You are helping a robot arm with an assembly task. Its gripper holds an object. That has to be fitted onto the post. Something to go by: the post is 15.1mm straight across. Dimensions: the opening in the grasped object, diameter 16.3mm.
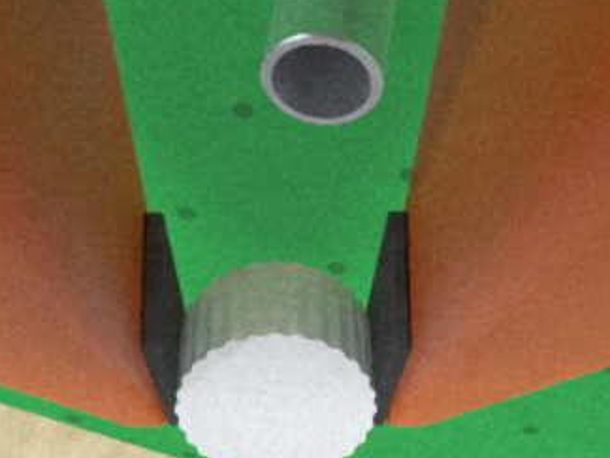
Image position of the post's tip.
(321, 82)

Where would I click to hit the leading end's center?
(275, 336)

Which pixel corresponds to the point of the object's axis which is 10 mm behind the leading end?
(275, 397)

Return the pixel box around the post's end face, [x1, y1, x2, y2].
[260, 35, 382, 126]

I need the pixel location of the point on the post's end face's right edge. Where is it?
(381, 93)

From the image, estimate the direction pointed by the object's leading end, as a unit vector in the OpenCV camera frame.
[0.01, -0.69, 0.72]

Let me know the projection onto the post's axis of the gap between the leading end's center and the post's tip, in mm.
34.3 mm

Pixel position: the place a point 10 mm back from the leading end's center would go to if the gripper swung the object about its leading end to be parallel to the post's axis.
(262, 412)

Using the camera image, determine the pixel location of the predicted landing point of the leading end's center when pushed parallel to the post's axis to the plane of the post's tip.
(315, 111)

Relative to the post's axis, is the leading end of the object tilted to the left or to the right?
left

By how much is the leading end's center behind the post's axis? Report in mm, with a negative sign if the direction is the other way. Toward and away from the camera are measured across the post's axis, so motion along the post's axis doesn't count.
5.2

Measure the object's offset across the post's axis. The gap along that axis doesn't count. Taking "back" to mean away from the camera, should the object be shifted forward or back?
forward

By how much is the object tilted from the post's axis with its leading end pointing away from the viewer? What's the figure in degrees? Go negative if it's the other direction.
17

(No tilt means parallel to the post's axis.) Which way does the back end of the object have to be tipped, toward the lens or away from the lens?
Away from the lens

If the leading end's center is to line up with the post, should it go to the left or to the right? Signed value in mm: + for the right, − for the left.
0.0
